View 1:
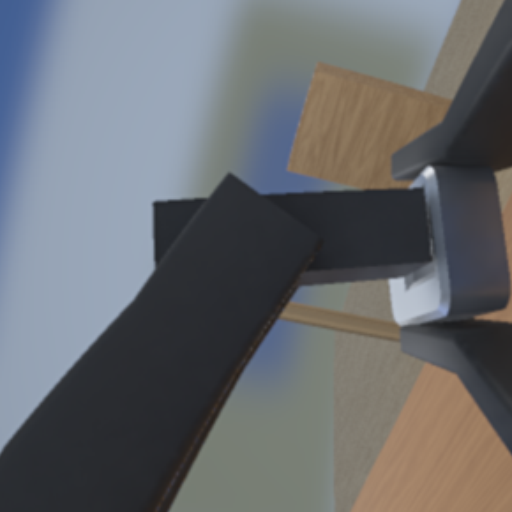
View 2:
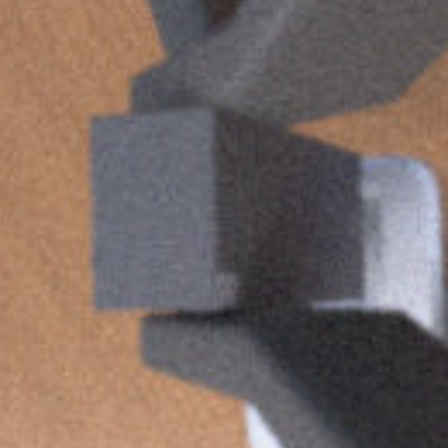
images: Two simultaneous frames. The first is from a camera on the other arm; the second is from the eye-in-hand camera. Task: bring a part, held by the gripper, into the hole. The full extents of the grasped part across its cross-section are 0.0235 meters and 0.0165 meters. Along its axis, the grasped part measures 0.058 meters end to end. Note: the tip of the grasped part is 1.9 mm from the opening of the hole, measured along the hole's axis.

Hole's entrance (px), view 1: (414, 241)
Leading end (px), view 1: (413, 235)
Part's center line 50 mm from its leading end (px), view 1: (194, 250)
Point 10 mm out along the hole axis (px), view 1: (374, 244)
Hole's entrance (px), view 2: (322, 271)
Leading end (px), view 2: (315, 229)
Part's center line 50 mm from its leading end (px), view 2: (179, 213)
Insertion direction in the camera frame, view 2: [0.36, 0.02, 0.93]
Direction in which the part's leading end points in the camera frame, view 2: [0.35, 0.06, 0.93]
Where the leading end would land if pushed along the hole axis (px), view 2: (319, 229)
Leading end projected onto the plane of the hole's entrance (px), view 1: (421, 235)

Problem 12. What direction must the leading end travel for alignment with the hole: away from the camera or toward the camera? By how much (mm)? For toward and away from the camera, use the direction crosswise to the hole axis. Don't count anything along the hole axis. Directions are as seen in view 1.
Away, 6.7 mm

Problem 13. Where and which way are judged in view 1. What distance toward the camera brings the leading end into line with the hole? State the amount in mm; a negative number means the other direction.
-6.7

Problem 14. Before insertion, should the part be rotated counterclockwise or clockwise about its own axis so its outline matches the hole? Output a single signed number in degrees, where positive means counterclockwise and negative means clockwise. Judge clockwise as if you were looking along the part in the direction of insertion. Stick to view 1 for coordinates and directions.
0

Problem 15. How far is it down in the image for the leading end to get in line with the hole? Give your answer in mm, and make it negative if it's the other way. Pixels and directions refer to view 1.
+1.4

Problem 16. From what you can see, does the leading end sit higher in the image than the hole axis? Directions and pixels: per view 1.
Yes

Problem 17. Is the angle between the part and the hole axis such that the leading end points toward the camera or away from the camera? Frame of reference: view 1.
Away
